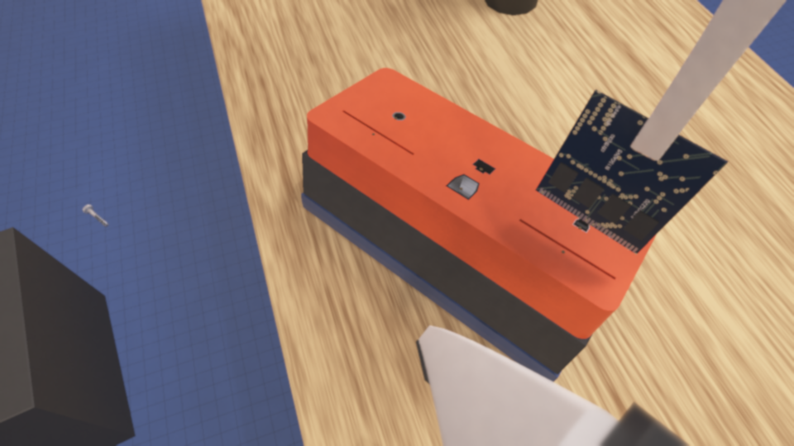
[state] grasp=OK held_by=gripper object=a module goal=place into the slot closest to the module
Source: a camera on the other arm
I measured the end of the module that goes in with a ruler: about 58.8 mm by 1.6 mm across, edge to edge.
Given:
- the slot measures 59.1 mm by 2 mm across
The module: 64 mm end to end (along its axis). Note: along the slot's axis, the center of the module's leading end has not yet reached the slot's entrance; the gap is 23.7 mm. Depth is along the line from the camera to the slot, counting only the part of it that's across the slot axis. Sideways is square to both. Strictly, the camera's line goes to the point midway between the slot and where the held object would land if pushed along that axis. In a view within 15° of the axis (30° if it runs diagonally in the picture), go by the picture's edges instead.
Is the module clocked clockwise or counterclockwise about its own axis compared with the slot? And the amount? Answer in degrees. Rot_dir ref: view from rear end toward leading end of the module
0°

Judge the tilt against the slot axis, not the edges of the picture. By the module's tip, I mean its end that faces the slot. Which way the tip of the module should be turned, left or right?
It should be turned to the right.

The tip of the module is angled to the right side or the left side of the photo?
It is angled to the left side.

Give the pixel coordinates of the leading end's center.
[584, 220]

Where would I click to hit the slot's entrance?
[565, 248]

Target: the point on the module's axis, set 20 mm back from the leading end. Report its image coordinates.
[604, 195]

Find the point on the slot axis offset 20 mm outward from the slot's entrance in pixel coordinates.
[581, 225]

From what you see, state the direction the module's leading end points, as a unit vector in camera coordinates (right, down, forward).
[-0.18, 0.62, 0.77]

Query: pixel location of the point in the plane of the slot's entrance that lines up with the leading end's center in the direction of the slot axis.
[566, 248]

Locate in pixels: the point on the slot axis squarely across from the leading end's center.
[584, 220]

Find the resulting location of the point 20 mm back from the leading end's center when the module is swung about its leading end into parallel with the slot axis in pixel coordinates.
[602, 194]
